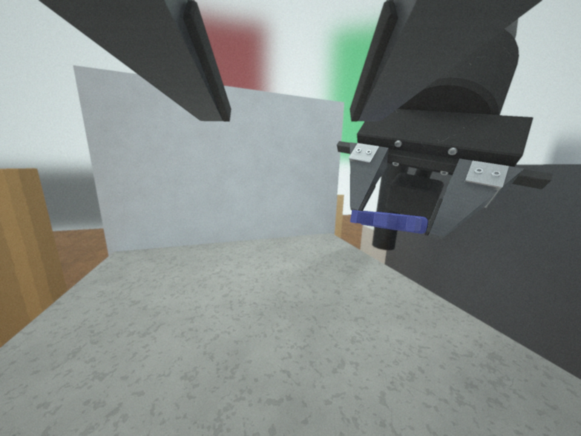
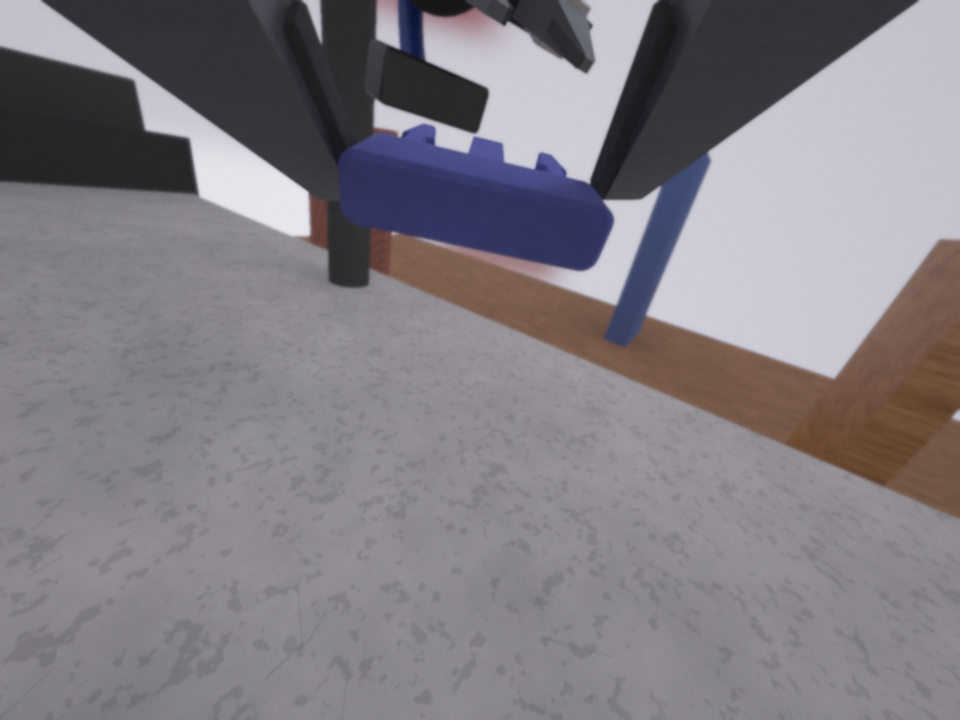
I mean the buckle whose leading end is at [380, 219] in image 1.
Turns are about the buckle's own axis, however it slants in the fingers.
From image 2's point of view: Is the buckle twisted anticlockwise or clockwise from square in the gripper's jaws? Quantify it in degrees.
Clockwise, 12°

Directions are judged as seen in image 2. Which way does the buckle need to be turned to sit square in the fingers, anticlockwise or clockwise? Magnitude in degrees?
Anticlockwise, 12°

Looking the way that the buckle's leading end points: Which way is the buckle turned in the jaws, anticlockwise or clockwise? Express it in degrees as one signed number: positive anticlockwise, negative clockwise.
-12

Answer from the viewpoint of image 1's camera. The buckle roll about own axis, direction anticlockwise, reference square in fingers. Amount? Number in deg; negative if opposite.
12
